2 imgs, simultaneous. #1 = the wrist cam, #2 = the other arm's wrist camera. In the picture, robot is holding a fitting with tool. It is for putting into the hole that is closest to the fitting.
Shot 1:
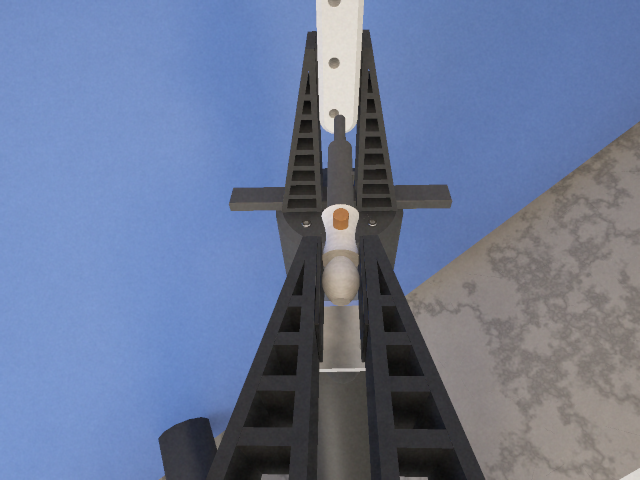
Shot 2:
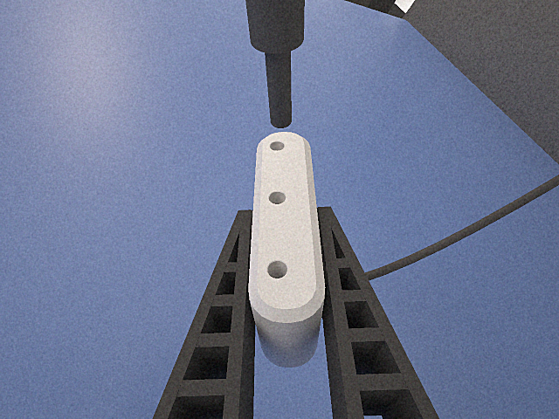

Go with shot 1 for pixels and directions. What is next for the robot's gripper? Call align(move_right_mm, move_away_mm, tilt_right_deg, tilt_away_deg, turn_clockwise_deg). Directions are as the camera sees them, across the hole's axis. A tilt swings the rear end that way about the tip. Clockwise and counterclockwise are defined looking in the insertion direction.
align(-1.7, -6.5, 0, -6, 0)

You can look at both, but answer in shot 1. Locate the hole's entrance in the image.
[334, 63]

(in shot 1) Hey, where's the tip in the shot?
[339, 118]

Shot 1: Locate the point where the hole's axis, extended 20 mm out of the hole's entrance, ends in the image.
[334, 90]

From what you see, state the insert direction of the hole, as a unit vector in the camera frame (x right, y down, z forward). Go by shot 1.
[0.02, -0.75, 0.66]

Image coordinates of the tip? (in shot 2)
[281, 121]

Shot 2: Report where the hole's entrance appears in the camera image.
[277, 197]

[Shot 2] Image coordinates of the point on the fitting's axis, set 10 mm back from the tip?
[278, 68]

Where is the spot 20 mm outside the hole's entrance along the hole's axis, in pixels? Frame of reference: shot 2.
[272, 129]

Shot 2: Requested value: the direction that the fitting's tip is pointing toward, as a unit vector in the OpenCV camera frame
[0.04, 0.56, 0.82]

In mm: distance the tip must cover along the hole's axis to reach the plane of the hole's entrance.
26.3 mm

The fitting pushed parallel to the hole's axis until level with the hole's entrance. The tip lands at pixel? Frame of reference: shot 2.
[284, 217]

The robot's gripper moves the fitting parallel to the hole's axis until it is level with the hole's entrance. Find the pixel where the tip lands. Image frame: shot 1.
[339, 80]

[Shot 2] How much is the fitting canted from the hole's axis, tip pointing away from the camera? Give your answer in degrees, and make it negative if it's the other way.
6

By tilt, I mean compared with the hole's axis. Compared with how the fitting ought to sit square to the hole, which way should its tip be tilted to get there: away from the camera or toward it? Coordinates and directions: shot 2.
Toward it

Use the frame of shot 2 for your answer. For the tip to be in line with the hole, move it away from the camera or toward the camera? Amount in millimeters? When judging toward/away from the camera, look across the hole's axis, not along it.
6.5 mm away

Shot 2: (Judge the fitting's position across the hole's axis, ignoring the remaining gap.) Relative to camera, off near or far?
Near
